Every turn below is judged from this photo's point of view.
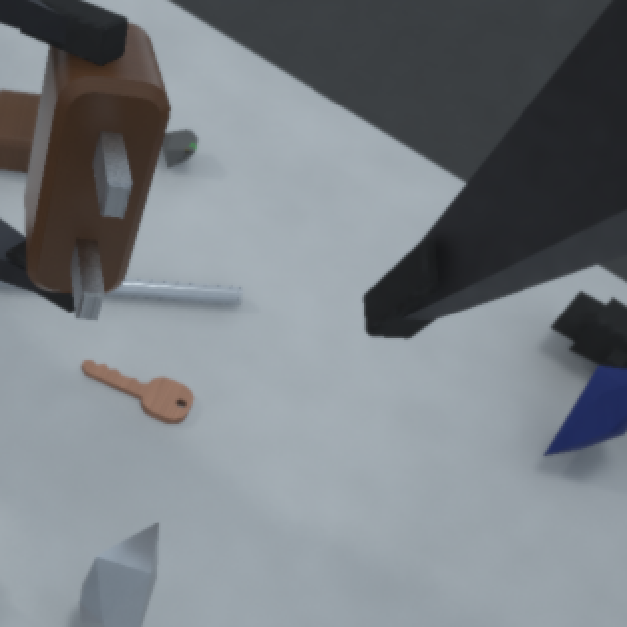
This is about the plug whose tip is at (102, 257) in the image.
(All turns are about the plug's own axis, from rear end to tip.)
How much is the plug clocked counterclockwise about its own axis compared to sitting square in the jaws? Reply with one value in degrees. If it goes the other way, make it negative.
-4.6
